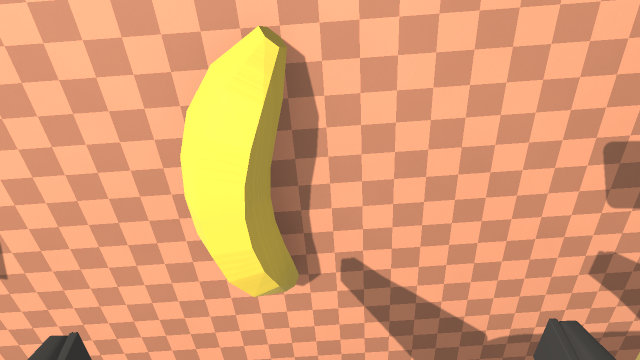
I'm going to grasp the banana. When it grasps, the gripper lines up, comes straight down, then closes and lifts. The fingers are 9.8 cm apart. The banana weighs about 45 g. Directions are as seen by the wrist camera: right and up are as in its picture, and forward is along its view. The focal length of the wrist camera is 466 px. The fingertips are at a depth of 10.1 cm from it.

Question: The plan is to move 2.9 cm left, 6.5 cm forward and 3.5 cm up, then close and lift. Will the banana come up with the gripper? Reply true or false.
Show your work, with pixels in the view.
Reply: Open fingertips: [96, 185] and [372, 179]
Their height above the table: 0.7 cm
Way in: clear.
The fingers overlap it by 1.9 cm from their tips.
Width at the pads: 3.0 cm
Once gripped, the pads press on it head-on.
Weight: about 45 g
Center of mass: [240, 194], 0.4 cm horizontally from the middle of where it's gripped
The pads can hold that.
Answer: true

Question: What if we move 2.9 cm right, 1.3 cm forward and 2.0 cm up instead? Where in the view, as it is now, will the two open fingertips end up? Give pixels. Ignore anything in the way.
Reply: [232, 249] and [630, 238]

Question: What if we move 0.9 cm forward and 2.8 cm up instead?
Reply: [107, 215] and [521, 205]
